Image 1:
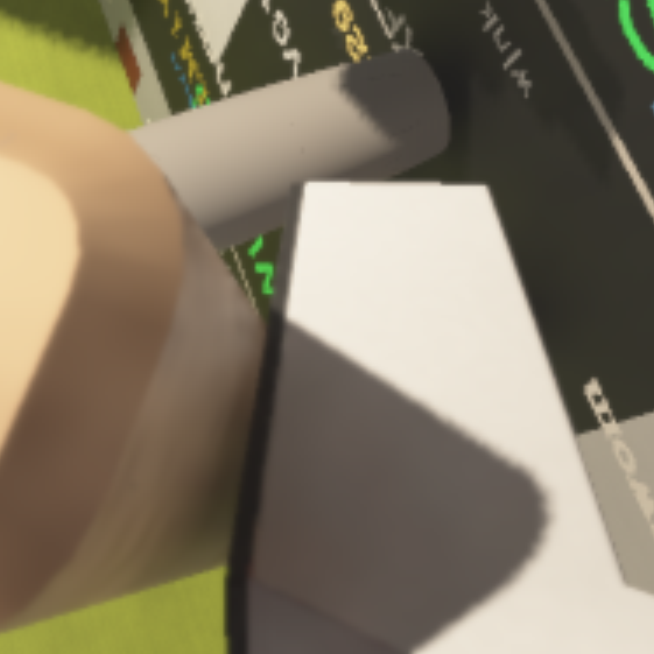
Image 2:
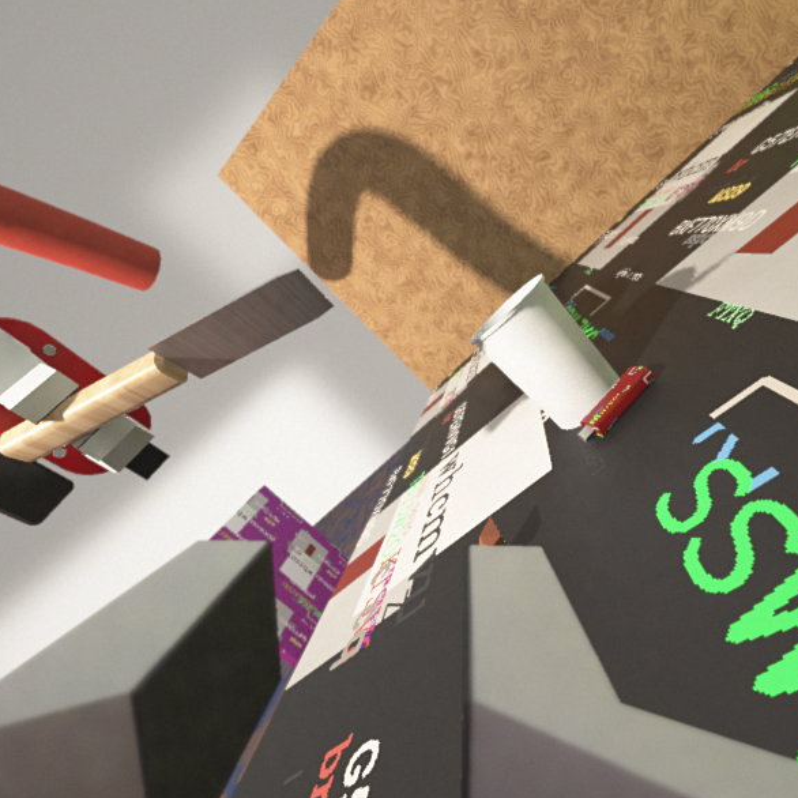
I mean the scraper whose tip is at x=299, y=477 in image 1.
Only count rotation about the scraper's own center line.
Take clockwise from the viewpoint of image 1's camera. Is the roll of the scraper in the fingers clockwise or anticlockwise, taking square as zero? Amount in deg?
Clockwise, 17°
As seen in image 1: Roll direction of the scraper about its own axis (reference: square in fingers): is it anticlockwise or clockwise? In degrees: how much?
Clockwise, 17°
